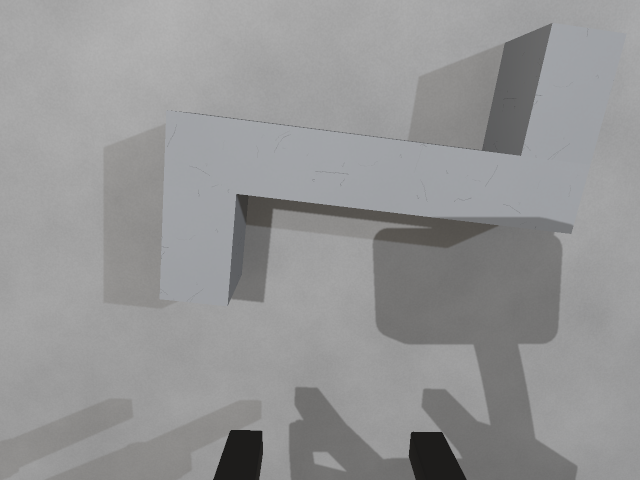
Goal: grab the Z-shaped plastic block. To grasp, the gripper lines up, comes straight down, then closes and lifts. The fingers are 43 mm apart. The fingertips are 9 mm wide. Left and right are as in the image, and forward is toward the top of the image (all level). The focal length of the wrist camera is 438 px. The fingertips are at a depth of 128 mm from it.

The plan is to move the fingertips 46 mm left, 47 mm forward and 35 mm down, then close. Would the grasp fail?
No.

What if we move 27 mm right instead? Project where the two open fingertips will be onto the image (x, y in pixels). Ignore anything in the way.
(356, 442) and (501, 443)
